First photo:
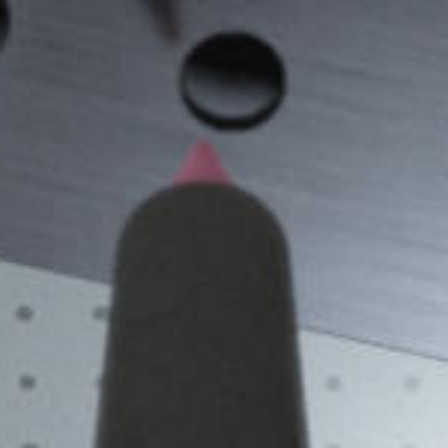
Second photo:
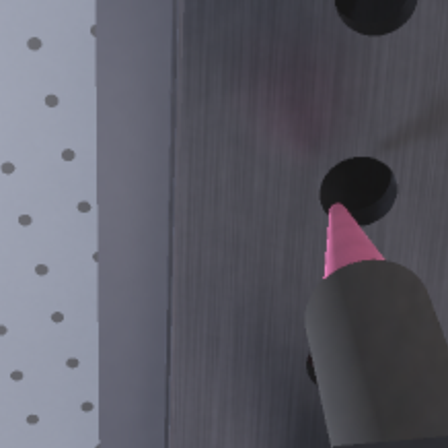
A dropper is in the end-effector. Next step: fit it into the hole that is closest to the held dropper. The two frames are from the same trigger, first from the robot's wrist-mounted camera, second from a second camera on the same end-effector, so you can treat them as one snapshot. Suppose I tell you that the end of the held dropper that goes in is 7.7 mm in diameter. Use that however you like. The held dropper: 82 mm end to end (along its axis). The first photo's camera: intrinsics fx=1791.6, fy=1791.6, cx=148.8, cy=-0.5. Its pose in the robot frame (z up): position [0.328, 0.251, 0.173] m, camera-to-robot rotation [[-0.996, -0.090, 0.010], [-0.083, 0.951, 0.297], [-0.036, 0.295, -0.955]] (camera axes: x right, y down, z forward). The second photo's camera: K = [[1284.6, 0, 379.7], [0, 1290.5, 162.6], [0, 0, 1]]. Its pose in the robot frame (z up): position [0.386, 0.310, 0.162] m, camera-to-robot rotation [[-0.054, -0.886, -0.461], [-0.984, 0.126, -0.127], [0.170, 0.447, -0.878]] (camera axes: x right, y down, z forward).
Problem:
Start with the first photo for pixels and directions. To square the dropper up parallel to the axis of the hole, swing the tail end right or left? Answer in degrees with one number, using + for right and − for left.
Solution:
0
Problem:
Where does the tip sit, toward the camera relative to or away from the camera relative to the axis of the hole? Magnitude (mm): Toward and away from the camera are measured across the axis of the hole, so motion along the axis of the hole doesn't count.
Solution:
away, 2.8 mm
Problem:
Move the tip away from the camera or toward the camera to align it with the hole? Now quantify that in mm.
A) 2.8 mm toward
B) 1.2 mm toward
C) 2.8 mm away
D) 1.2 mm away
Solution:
A
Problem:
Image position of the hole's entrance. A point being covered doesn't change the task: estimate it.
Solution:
(232, 82)
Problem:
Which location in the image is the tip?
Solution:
(203, 150)
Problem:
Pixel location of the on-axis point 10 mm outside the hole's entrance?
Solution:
(234, 131)
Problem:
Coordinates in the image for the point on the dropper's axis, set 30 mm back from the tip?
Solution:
(202, 354)
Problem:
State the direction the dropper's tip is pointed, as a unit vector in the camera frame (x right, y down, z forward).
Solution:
[0.03, -0.29, 0.96]
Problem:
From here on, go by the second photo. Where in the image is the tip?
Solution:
(337, 210)
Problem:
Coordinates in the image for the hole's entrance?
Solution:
(358, 192)
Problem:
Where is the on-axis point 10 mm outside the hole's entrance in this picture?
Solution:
(375, 241)
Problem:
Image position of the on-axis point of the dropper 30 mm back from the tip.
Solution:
(393, 401)
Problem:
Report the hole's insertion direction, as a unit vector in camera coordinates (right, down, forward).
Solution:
[-0.17, -0.45, 0.88]
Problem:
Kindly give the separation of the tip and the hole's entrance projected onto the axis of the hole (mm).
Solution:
6.5 mm
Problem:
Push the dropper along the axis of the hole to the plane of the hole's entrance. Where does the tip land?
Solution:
(328, 179)
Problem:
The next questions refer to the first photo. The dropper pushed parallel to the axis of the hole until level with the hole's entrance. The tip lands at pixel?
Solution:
(204, 118)
